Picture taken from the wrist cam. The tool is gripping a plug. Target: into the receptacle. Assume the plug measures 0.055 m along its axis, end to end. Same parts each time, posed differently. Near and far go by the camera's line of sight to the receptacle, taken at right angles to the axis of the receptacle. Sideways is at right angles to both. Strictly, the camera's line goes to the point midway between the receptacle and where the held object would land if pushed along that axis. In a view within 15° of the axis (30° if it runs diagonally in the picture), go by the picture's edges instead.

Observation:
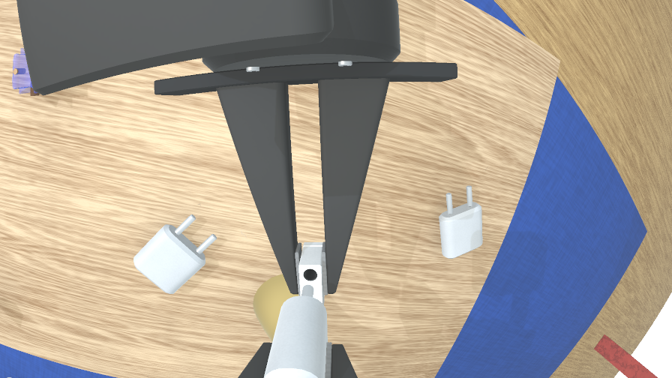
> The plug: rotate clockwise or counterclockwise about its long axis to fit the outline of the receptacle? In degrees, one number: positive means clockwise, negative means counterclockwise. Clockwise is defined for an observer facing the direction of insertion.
0
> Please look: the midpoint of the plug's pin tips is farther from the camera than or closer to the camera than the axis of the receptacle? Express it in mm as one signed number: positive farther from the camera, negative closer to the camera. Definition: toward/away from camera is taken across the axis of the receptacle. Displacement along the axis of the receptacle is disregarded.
0
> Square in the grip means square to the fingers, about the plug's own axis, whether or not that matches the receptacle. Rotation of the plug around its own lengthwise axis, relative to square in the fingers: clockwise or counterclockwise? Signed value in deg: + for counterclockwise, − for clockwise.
0
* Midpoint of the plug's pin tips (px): (309, 308)
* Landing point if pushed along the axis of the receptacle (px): (311, 294)

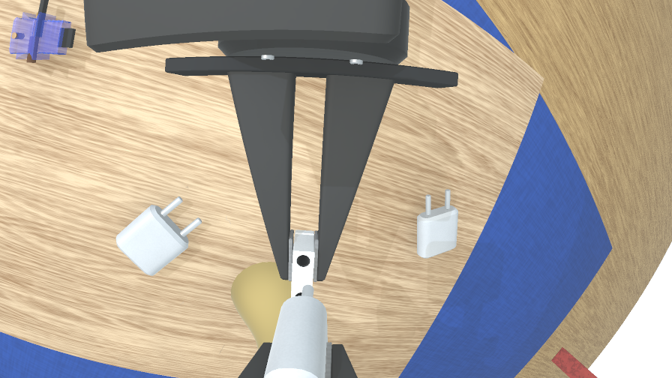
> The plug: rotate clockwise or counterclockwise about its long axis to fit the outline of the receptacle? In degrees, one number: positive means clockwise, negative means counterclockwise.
6
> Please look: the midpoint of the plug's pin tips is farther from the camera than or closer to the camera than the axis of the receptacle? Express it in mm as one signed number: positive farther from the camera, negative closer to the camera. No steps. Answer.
3
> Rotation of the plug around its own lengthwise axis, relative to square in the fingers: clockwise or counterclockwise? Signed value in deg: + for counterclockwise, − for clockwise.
0
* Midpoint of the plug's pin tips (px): (309, 308)
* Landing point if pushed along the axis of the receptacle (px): (309, 285)

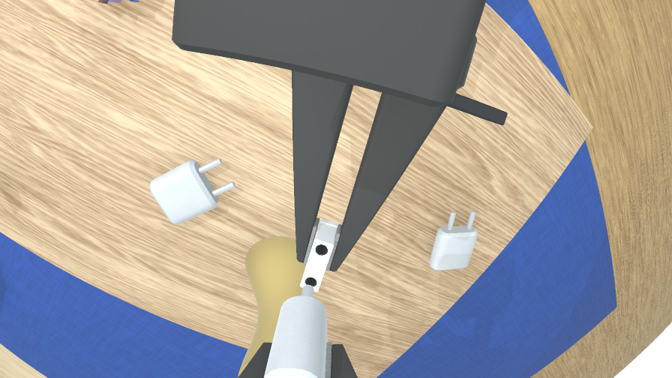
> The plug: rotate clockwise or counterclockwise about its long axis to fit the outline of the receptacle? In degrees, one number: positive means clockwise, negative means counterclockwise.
17
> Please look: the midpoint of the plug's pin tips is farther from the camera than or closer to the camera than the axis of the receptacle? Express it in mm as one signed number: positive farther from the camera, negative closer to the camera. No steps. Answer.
1
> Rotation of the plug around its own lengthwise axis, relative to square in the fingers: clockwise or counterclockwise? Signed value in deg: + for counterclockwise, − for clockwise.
0
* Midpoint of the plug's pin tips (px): (309, 308)
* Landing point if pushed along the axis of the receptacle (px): (319, 269)

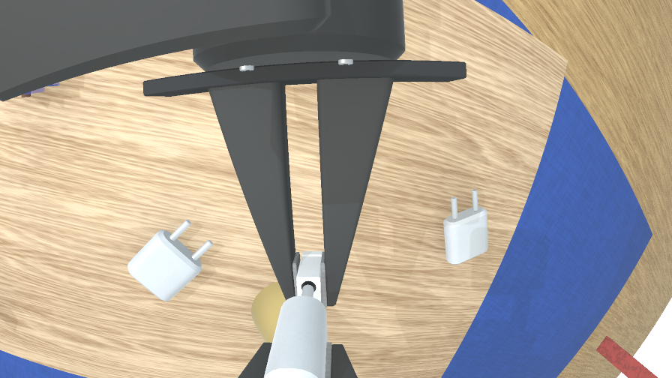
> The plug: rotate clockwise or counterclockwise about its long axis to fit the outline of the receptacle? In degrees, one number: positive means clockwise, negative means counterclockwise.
0
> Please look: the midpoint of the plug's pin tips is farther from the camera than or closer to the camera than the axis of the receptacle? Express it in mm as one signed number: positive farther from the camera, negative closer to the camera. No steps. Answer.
0
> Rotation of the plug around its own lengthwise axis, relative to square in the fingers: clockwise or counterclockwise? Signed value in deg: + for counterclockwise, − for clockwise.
0
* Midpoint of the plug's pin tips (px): (309, 308)
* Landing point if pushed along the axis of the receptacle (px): (309, 306)

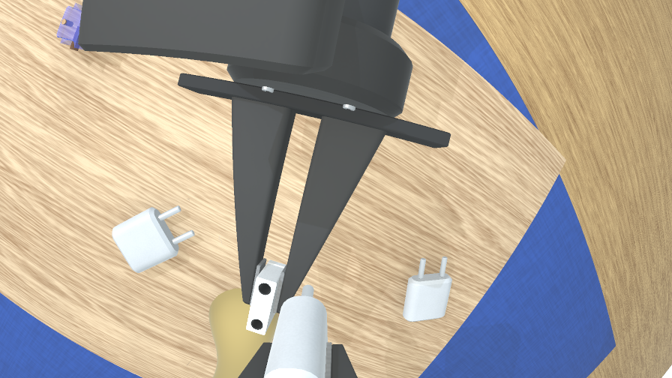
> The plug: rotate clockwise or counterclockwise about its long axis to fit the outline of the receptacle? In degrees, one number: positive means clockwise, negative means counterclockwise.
16
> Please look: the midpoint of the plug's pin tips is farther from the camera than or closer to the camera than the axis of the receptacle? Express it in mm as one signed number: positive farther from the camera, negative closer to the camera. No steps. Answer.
-16
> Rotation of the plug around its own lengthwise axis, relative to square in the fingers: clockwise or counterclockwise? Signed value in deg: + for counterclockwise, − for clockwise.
0
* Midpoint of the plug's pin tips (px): (309, 308)
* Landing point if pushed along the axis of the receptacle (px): (312, 296)

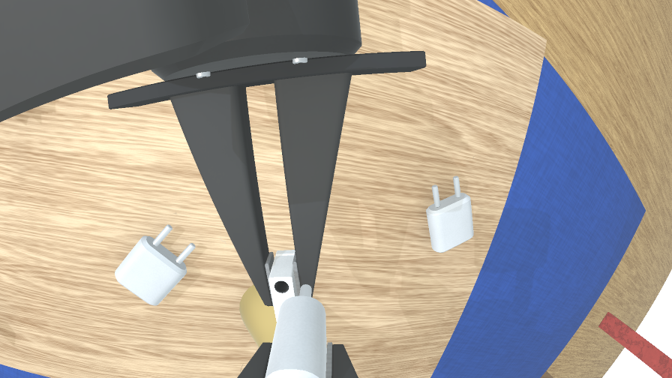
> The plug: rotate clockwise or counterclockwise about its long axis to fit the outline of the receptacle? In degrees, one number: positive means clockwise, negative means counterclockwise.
-3
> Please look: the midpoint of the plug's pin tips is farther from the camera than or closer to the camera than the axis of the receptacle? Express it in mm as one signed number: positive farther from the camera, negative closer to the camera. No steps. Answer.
-2
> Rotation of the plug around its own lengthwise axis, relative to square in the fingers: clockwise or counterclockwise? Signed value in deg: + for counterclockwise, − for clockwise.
0
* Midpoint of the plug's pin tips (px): (307, 308)
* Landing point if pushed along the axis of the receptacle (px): (307, 305)

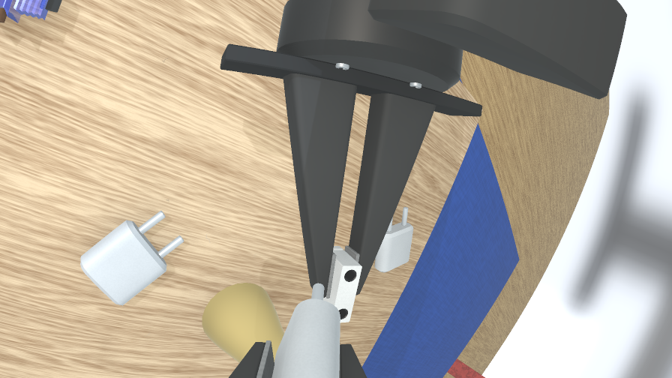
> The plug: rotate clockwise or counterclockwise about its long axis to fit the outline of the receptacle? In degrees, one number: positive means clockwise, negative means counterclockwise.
-8
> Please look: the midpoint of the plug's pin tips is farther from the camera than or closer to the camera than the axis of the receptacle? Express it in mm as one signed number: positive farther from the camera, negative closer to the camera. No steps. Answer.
-12
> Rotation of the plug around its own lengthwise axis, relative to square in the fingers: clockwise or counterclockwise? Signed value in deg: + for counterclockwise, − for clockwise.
-21
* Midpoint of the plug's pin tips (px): (310, 304)
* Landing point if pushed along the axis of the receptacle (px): (305, 297)

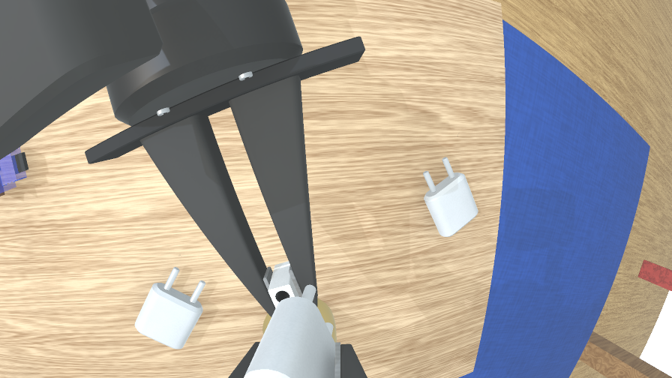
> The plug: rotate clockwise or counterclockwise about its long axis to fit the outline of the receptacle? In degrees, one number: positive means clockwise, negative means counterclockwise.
3
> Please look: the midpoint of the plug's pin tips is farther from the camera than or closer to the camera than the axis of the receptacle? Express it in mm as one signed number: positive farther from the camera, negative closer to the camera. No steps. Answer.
-6
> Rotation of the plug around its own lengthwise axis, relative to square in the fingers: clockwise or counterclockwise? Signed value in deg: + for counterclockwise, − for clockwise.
20
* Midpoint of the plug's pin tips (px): (319, 307)
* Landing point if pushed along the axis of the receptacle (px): (319, 306)
